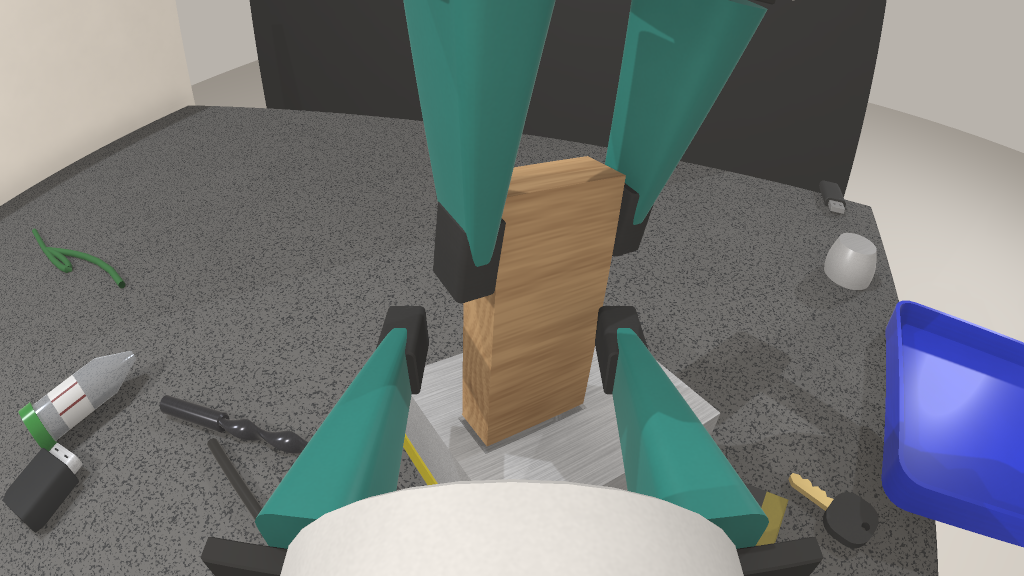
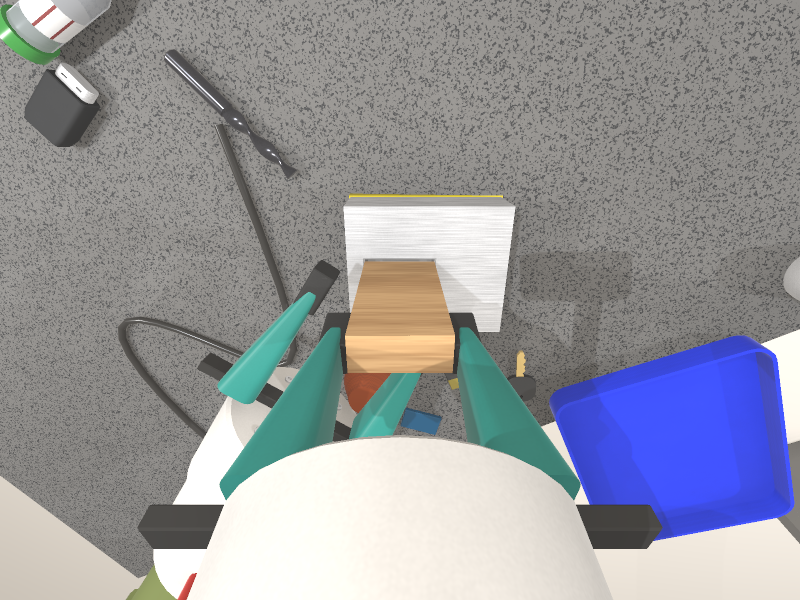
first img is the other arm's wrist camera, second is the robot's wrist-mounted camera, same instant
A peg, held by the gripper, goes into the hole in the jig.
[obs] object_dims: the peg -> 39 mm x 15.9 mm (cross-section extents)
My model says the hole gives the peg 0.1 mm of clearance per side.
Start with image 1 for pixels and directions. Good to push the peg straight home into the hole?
Yes. It's lined up and straight, so slide it straight in.
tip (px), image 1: x=524, y=409
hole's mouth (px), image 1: x=523, y=413
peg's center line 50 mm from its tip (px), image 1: x=537, y=285
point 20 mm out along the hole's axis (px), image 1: x=528, y=369
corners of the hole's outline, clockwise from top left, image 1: x=461, y=418, x=555, y=380, x=583, y=407, x=486, y=450
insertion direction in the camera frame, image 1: [-0.06, 0.84, 0.55]
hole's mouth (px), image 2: x=399, y=273
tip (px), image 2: x=399, y=274
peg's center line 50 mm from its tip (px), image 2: x=399, y=313
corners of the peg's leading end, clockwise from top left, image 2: x=364, y=261, x=434, y=261, x=433, y=287, x=365, y=287
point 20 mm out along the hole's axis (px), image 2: x=399, y=286
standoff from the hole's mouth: 2 mm
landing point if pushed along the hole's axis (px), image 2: x=399, y=273
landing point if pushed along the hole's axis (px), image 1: x=523, y=413
